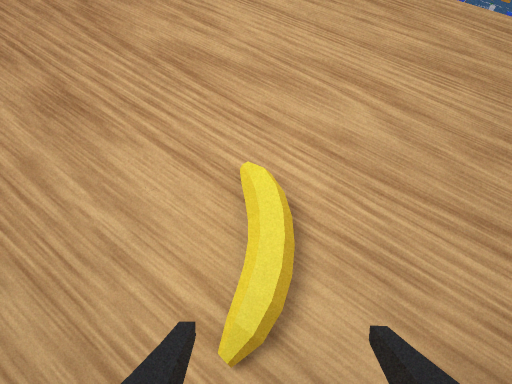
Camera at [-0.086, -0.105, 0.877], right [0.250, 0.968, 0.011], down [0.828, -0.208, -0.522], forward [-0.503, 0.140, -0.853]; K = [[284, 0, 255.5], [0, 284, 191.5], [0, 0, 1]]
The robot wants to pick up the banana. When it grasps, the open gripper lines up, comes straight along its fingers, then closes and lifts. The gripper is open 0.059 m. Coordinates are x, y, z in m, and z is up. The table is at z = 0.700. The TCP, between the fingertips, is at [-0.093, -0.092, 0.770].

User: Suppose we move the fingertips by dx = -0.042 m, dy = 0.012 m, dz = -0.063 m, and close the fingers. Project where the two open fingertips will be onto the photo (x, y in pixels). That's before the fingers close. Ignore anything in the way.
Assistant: [223, 260] and [320, 262]

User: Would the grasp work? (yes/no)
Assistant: yes

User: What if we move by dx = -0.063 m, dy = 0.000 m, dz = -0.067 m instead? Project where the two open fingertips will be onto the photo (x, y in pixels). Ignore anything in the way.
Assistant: [199, 237] and [289, 239]

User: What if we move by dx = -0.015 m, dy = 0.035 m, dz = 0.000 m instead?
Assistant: [280, 262] and [434, 266]

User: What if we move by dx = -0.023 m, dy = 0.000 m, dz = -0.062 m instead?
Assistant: [208, 297] and [312, 300]

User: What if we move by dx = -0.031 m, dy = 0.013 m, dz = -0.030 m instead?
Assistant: [223, 261] and [343, 264]
